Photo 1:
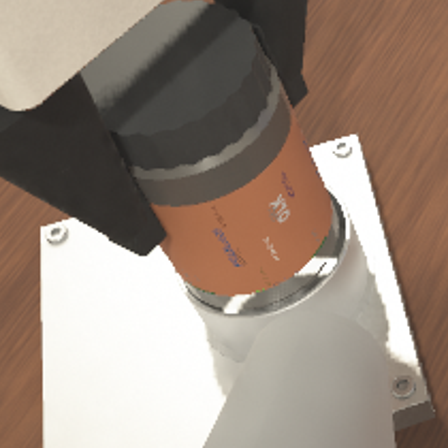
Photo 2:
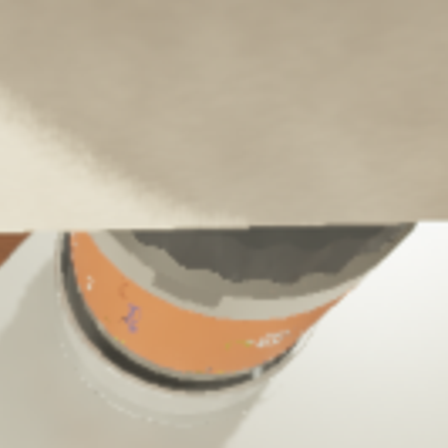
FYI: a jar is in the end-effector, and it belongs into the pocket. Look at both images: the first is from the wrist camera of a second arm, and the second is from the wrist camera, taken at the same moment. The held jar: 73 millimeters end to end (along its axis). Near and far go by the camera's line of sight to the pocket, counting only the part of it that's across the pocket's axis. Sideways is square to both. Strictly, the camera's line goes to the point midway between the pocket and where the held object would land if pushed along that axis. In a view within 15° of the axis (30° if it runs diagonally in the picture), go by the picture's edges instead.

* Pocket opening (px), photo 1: [262, 241]
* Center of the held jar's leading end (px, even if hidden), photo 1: [261, 244]
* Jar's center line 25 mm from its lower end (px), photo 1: [232, 190]
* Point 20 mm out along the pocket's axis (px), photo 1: [240, 198]
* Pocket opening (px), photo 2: [191, 259]
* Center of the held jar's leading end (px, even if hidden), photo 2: [197, 256]
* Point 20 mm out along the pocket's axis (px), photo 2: [204, 223]
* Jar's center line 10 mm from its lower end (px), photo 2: [204, 239]
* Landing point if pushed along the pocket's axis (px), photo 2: [197, 257]
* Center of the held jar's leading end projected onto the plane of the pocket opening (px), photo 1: [261, 244]

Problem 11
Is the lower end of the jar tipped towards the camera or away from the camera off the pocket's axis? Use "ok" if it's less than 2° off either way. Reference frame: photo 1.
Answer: ok

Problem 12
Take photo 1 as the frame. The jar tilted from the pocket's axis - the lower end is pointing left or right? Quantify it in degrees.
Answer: 0°

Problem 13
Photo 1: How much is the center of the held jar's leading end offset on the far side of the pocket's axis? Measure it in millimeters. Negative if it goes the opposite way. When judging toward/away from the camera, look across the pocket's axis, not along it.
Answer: -0.9
